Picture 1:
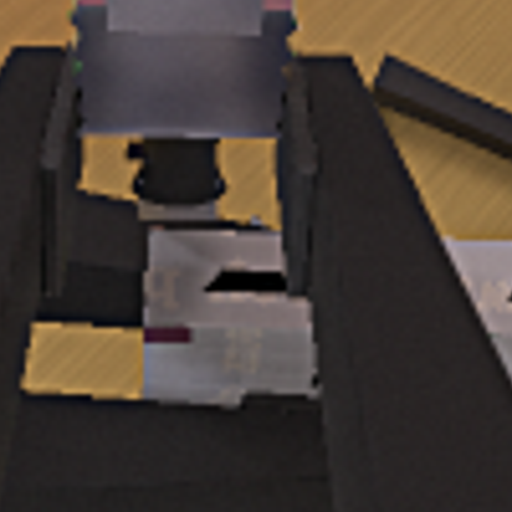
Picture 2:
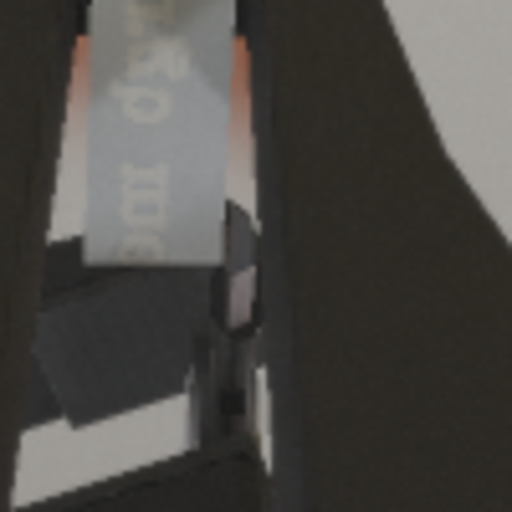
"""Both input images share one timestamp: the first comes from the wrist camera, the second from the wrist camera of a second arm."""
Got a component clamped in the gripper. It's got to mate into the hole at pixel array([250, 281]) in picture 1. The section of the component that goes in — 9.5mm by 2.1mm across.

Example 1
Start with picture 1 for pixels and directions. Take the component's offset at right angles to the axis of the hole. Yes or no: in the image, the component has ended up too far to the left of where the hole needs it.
Yes
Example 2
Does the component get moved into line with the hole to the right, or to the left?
right
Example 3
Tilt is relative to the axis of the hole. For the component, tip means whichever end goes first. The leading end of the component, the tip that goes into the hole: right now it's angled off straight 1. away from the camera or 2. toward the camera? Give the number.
1
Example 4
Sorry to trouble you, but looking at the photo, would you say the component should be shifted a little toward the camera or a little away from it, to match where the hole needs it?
toward
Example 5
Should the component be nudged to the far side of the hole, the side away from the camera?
No
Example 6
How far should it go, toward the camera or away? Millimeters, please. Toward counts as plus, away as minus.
+8 mm
